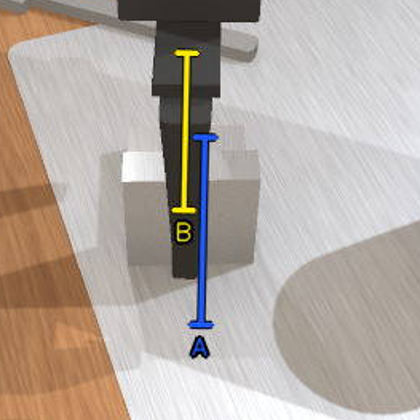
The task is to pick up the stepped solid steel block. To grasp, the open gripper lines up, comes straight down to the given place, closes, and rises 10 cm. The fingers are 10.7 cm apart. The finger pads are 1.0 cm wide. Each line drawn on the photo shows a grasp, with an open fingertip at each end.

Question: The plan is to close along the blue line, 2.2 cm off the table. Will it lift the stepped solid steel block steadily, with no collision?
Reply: Yes.
